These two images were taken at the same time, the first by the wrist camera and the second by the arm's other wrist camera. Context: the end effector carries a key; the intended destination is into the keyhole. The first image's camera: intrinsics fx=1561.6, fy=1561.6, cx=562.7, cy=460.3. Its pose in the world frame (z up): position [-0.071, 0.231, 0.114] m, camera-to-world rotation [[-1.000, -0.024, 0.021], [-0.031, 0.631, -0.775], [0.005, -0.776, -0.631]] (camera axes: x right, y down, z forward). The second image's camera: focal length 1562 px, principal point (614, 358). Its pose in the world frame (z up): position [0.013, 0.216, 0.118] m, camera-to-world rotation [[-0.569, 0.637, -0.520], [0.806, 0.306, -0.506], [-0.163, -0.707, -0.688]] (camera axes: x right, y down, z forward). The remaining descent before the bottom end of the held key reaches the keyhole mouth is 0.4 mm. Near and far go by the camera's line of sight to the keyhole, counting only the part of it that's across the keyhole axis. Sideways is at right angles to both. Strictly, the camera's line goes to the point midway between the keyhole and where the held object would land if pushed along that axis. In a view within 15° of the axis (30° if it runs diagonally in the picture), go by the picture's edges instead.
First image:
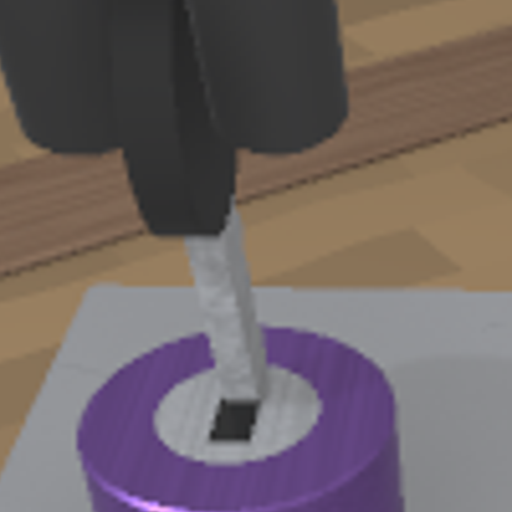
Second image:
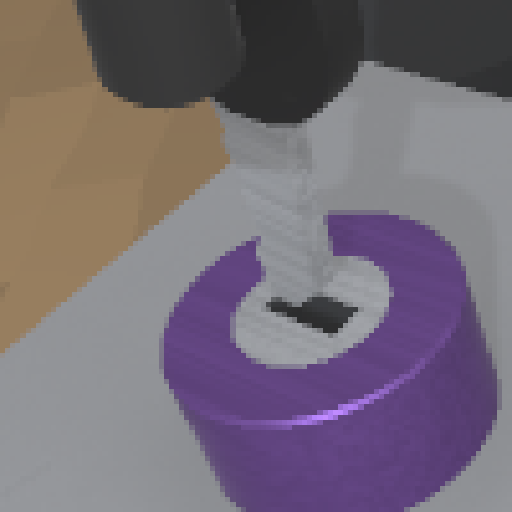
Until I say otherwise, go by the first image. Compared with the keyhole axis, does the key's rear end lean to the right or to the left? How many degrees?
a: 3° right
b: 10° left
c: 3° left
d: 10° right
c

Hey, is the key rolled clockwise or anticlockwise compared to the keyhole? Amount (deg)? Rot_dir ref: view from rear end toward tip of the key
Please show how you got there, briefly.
Across its tip, its midline runs from (235, 391) to (268, 391)
Matched to the keyhole, that would run from (236, 391) to (268, 391)
So it's rolled about 2° anticlockwise
So: 2° anticlockwise

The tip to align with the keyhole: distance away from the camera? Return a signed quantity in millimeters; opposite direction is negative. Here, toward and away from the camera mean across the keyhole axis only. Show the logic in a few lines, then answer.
The first image: tip at (252, 391), keyhole at (237, 412)
The second image: tip at (296, 291), keyhole at (311, 309)
Let g be the gap along the axis, d the offset away from the first image's camera, and s the offset to the right in the first image
s ≈ 1.4 mm
In the first image it looks 1.5 mm out along the axis: 0.8 g + 0.59 d = 1.5
In the second image it looks -0.6 mm across the axis (right is positive): -0.75 d + 0.66 s = -0.6
Solving: g = 0.4 mm, d = 2.0 mm
So: -2.0

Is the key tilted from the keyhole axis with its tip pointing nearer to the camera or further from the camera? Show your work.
Tip at (252, 391)
30 mm back along its center line: (185, 97)
If it were straight, that would be at (201, 51)
The difference has a component of 35.8 px nearer to the camera
At about 6.2 px/mm, that's 35.8 / 6.2 = 5.8 mm
Its rear end leans asin(5.8 / 30) = 11° that way, so its tip points further from the camera
So: further

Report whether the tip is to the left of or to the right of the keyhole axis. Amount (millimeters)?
1.4 mm right

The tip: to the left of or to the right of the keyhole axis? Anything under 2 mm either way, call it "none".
none
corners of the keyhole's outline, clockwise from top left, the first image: (226, 382), (266, 383), (250, 443), (207, 442)
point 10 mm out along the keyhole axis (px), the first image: (221, 310)
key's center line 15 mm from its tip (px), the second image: (265, 159)
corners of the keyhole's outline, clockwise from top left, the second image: (262, 308), (290, 282), (361, 310), (333, 336)
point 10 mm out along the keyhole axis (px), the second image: (273, 215)
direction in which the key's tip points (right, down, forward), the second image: [0.00, 0.63, 0.77]
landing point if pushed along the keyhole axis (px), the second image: (297, 294)
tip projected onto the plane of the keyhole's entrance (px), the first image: (252, 394)

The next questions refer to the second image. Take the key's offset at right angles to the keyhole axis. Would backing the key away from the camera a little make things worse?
Yes

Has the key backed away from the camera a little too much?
Yes

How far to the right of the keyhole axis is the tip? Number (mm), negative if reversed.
-0.6
